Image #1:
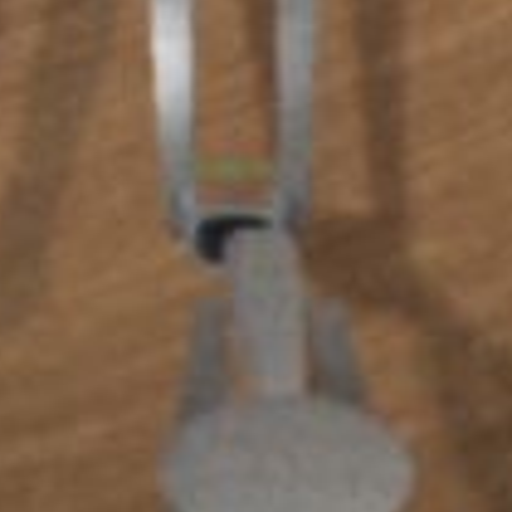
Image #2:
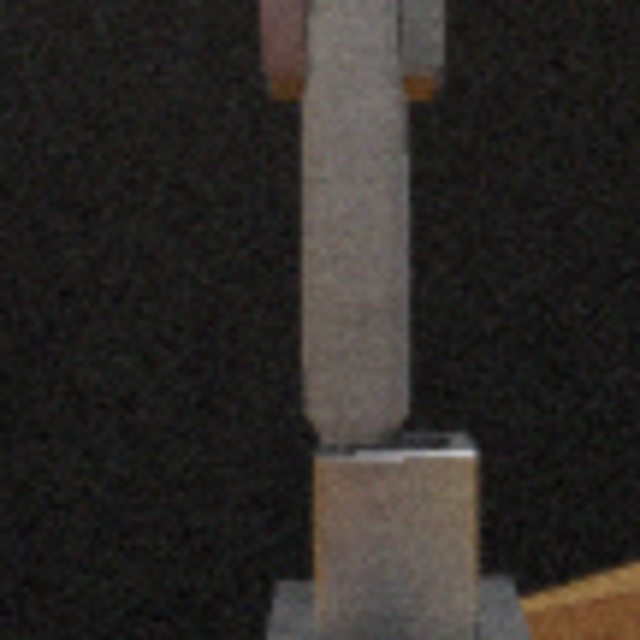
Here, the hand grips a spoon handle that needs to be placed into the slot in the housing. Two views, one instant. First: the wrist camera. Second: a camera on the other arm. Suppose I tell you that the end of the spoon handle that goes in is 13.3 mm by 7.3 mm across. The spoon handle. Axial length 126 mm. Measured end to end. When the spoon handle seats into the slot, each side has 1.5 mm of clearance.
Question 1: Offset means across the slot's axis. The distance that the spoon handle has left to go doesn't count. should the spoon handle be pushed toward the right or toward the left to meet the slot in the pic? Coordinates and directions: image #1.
toward the left
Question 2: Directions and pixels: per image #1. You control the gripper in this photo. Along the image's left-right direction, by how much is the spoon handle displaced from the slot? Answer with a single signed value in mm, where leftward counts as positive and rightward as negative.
-4.7 mm
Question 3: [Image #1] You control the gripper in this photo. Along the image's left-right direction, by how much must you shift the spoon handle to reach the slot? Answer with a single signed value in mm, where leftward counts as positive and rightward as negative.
+4.7 mm
